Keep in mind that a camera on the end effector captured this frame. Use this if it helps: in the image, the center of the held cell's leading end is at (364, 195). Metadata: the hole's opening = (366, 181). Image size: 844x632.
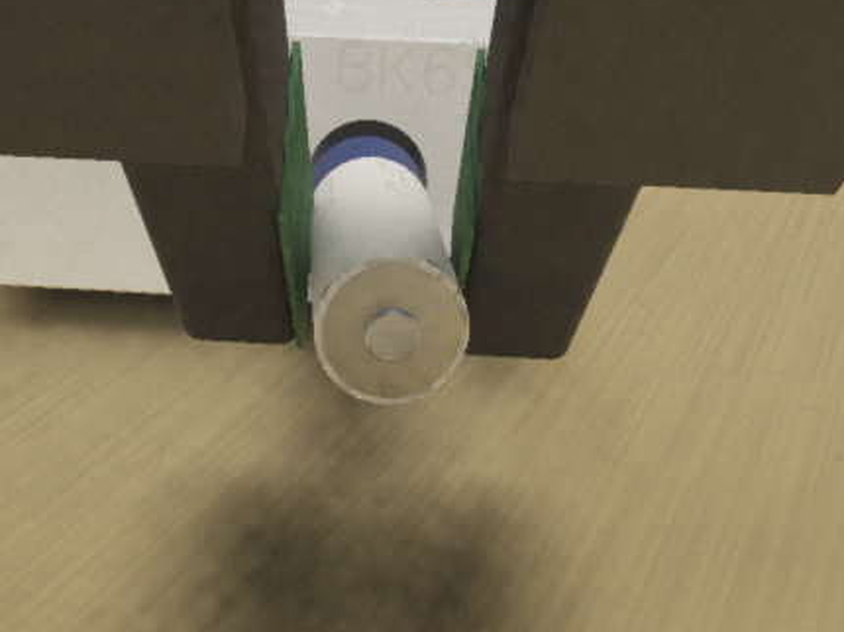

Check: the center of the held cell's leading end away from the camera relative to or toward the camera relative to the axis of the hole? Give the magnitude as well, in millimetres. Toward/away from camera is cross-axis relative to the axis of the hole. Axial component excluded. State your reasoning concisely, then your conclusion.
Tip at (364, 195), hole at (366, 181)
Gap along the axis ≈ 6.0 mm
Pushed straight in, it lands at (366, 182)
Its miss has a component of 0.5 px away from the camera
Scale that way ≈ 7.98 px/mm
Offset = 0.5 / 7.98 = 0.1 mm
=> 0.1 mm away
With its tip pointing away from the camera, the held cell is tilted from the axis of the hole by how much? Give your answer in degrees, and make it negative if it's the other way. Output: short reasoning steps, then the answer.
If it were straight, the held cell would be seen about 16° from end-on
It's seen about 14° from end-on
Its back end leans 16 - 14 = 2° toward the camera, so its tip points away from the camera
=> 2
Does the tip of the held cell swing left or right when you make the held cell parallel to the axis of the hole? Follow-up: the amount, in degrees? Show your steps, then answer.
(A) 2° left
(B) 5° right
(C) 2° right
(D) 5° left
Tip at (364, 195)
50 mm back along its center line: (391, 333)
If it were straight, that would be at (340, 345)
The difference has a component of 48.6 px right
At about 10.86 px/mm, that's 48.6 / 10.86 = 4.5 mm
Its back end leans asin(4.5 / 50) = 5° that way, so its tip points left
=> B
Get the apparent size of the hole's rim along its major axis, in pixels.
122
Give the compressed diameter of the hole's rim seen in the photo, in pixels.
120
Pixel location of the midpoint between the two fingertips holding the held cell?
(378, 281)
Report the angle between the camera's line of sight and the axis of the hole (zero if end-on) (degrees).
15
